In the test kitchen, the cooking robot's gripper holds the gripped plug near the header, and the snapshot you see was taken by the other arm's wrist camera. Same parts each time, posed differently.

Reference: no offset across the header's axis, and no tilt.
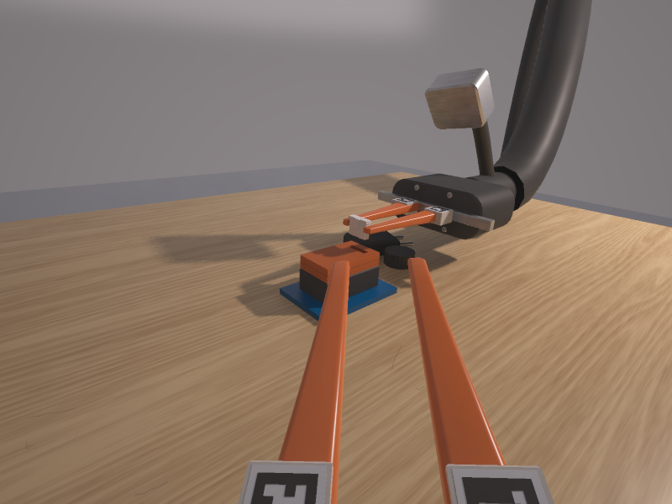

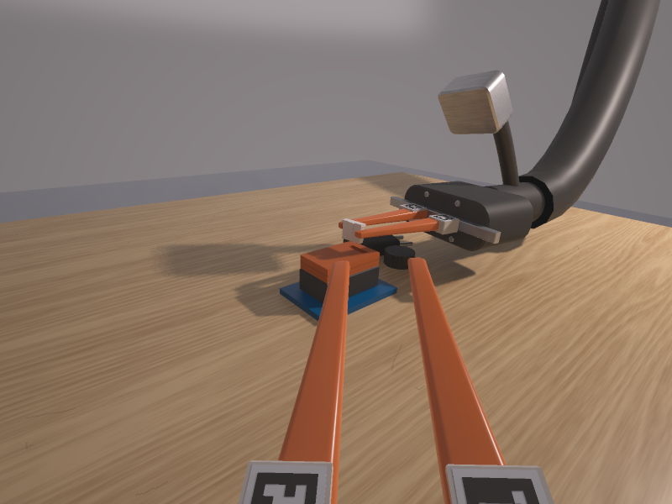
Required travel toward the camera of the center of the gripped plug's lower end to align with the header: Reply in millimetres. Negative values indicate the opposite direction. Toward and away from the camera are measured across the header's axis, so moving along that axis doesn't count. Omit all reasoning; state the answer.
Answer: -5.0

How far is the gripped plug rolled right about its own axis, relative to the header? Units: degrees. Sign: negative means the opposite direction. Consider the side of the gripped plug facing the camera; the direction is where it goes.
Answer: 5

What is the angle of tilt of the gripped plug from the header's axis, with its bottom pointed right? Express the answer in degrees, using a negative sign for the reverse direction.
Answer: -1

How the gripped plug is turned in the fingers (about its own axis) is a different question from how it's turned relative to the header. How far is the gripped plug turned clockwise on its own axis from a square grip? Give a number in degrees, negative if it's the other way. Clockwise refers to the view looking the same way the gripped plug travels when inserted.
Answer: -14
